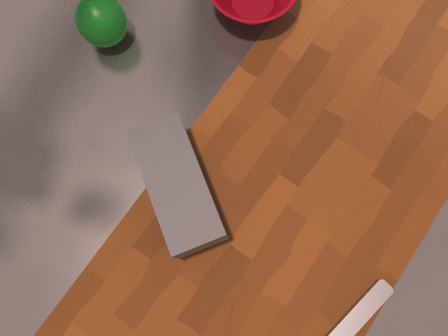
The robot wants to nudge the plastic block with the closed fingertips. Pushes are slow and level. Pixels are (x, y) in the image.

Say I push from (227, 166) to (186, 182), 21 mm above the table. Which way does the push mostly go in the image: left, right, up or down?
left

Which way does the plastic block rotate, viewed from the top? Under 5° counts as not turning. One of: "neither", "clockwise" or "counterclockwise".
neither
